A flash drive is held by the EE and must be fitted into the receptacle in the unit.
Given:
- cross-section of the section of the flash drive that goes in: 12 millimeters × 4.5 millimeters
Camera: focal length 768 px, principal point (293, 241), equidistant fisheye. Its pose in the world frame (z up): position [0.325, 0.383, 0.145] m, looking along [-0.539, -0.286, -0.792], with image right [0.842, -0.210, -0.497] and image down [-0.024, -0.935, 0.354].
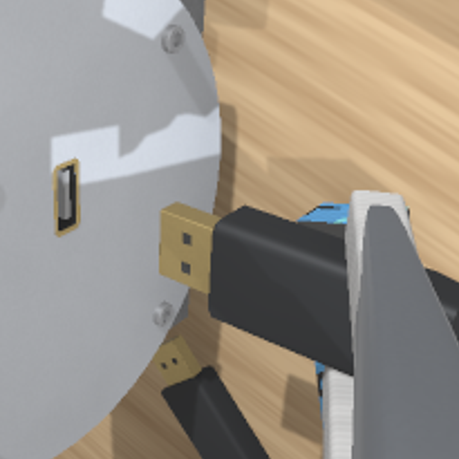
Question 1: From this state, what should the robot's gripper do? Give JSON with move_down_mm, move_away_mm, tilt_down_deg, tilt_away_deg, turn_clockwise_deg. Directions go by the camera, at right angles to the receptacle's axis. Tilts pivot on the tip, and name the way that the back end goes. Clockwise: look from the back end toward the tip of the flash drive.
{"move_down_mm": -0.1, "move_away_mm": 0.0, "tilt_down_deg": 0, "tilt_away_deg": 0, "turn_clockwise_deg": 0}
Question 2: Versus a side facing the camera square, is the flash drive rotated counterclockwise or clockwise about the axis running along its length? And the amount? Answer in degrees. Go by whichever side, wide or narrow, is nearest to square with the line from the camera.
Counterclockwise, 33°
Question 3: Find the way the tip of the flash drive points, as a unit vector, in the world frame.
[-0.94, 0.35, 0.00]
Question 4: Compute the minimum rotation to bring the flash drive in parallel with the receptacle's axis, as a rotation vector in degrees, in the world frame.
[0, 0, 0]
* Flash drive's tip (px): (167, 237)
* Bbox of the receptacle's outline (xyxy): [56, 162, 76, 232]
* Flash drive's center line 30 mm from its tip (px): (326, 299)
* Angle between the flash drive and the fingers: 61°
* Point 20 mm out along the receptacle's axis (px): (150, 231)
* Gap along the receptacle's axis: 24 mm
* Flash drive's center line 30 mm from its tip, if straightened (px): (326, 299)
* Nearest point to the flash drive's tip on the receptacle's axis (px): (167, 237)
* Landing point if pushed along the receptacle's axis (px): (66, 198)
